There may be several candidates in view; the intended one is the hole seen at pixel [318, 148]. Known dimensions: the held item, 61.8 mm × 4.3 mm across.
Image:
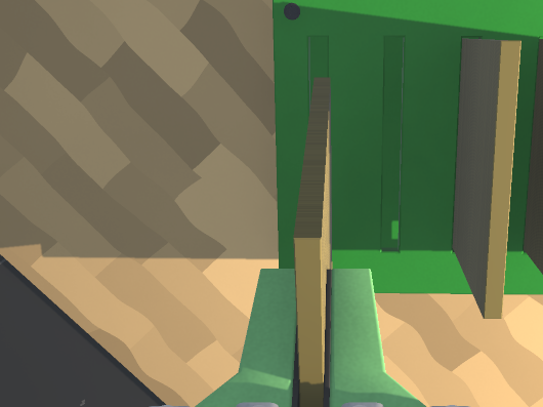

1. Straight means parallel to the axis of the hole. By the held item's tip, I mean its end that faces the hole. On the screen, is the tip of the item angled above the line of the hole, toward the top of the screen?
Yes
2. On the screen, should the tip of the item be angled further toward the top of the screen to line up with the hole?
No
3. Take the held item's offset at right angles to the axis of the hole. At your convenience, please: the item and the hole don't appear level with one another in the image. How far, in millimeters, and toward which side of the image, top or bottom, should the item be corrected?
Toward the top, 8.9 mm
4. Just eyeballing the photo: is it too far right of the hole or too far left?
It's too far right.
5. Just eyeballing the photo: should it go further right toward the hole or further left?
It should go further left.
